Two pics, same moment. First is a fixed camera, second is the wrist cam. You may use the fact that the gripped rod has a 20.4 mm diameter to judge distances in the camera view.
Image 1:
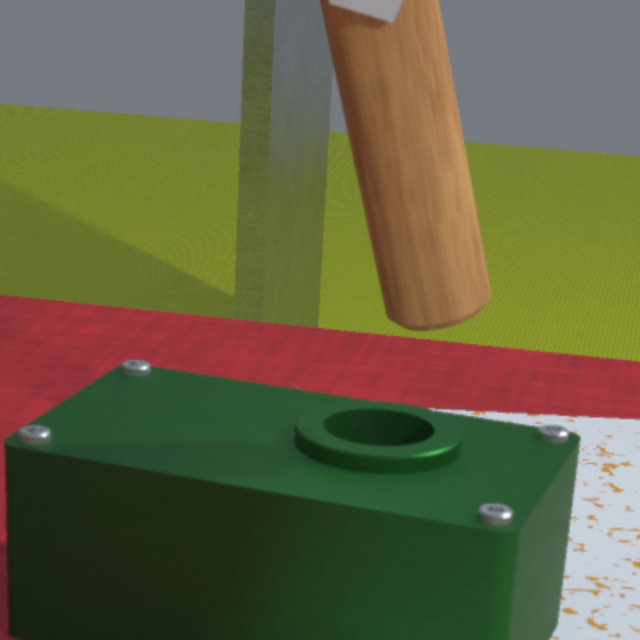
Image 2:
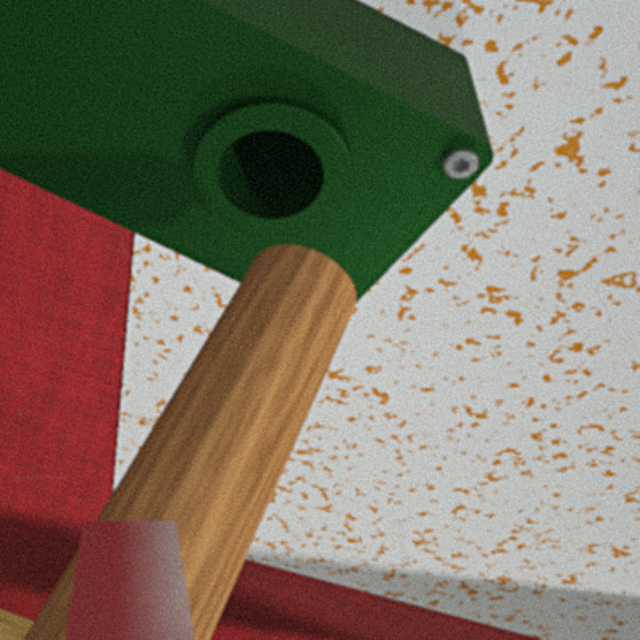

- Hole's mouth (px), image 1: (378, 426)
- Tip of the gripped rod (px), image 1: (440, 312)
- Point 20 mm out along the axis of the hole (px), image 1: (385, 330)
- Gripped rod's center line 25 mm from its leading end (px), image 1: (415, 188)
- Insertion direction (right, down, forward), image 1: [-0.04, 0.90, 0.43]
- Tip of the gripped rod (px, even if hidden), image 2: (305, 280)
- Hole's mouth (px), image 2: (269, 176)
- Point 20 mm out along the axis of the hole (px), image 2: (260, 233)
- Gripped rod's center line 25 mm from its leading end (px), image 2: (254, 377)
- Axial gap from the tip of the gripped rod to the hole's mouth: 25 mm
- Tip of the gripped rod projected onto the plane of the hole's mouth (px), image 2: (311, 203)
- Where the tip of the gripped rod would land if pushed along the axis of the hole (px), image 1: (429, 437)
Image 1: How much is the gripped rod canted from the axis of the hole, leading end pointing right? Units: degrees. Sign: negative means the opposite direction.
15
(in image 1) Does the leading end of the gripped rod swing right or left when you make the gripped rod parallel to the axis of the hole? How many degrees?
15° left
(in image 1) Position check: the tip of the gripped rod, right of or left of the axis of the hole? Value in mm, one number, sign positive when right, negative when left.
10
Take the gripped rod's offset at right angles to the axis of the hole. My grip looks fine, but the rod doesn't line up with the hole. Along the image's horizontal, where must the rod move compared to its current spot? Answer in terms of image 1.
To the left of it.
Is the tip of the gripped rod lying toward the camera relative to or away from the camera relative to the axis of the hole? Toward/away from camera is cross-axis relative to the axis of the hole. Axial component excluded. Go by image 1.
Toward
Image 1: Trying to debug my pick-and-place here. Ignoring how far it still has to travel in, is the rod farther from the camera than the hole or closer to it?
Closer
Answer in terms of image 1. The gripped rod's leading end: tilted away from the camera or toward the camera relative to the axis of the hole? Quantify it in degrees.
7° away
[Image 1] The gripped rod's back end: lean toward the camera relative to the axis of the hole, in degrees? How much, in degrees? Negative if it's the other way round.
7
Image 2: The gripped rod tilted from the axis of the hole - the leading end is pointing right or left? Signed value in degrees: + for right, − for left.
16
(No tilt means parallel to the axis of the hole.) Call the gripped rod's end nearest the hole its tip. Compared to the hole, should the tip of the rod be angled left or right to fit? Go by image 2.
Left.
